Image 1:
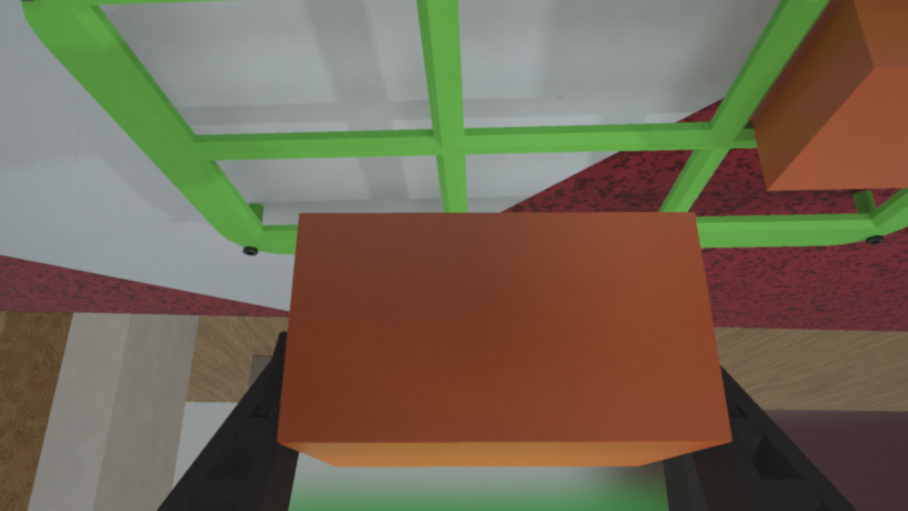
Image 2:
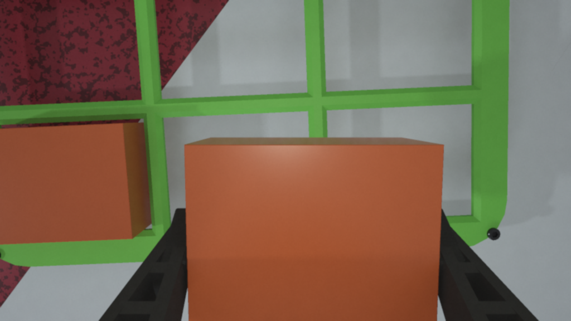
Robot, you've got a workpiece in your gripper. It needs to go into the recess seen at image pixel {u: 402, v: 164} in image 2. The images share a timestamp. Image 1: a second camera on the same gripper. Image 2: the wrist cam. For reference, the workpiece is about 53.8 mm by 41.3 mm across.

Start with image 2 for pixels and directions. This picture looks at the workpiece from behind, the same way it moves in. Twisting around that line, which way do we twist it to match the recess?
Counterclockwise.
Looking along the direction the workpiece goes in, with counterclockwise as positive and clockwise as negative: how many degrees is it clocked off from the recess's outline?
-3°
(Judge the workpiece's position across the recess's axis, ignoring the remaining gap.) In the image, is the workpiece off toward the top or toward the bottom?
Bottom
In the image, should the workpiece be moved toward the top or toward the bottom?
Top
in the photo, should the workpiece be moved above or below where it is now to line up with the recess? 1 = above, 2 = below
1
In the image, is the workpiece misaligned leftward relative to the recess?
Yes
